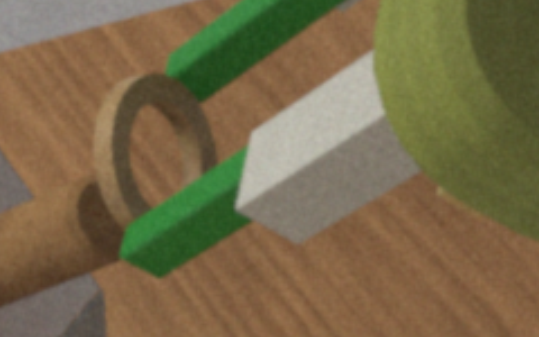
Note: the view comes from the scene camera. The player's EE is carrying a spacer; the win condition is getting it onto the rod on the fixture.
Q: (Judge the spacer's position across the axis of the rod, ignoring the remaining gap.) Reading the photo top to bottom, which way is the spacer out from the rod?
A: Toward the top
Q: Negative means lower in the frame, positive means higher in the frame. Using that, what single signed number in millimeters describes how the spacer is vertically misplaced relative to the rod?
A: +8.3 mm
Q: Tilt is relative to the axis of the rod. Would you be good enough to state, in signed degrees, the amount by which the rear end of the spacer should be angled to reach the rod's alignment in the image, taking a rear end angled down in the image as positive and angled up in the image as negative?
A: -11°
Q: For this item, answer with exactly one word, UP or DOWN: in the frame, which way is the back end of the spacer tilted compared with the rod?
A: DOWN
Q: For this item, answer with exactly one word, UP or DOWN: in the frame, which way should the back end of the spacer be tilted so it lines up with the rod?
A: UP
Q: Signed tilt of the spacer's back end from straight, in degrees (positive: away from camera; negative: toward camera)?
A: +4°
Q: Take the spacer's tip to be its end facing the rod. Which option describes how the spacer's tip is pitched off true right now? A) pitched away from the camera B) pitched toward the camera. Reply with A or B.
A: B
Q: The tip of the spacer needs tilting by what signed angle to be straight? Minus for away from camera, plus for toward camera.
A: -4°
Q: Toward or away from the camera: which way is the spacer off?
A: Away from the camera
